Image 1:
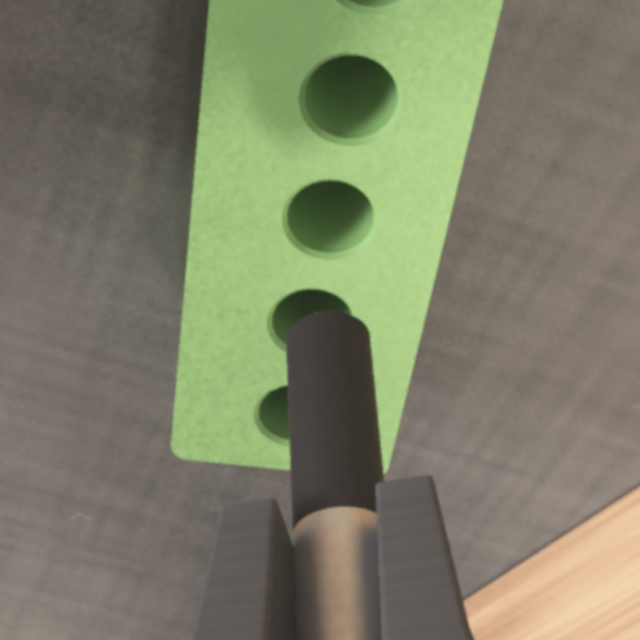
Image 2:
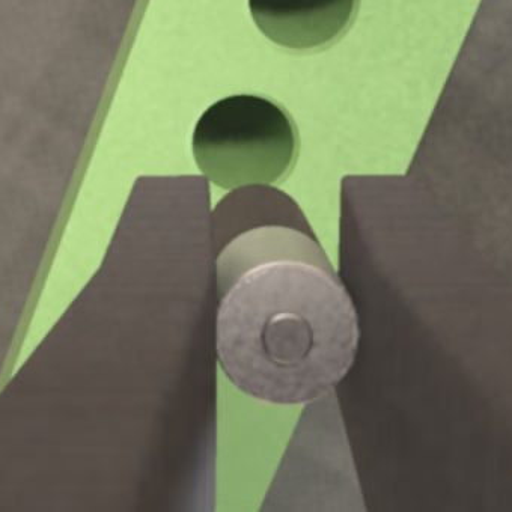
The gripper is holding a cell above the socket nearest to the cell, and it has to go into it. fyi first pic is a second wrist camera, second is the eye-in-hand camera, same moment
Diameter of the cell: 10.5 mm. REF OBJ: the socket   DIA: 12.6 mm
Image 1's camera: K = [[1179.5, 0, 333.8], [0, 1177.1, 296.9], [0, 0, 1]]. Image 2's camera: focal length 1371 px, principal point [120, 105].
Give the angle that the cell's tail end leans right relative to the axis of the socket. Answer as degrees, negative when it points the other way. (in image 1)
3.2
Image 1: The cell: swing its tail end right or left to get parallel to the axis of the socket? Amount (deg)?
left, 3.2°
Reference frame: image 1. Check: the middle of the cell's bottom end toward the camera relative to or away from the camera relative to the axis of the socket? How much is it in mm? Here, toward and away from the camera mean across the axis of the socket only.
toward, 1.1 mm
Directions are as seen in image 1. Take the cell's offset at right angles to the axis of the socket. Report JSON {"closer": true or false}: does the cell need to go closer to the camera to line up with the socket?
{"closer": false}
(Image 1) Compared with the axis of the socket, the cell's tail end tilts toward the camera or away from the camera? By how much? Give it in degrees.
away, 10.6°
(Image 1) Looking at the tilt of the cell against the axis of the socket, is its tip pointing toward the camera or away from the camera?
toward
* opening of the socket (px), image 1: [330, 220]
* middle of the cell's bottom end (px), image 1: [327, 336]
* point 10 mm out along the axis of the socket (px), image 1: [330, 260]
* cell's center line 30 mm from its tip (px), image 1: [342, 549]
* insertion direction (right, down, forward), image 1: [0.00, -0.61, 0.80]
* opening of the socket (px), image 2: [242, 145]
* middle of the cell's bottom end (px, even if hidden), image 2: [256, 233]
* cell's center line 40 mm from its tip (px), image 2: [282, 322]
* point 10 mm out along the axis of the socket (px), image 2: [247, 170]
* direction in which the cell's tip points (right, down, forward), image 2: [0.05, -0.07, 1.00]
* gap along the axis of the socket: 27.9 mm
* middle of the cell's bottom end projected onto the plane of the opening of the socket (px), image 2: [242, 154]
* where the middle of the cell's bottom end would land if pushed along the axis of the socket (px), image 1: [328, 213]
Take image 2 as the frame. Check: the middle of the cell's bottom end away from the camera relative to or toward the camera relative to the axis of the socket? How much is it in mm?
away, 1.1 mm
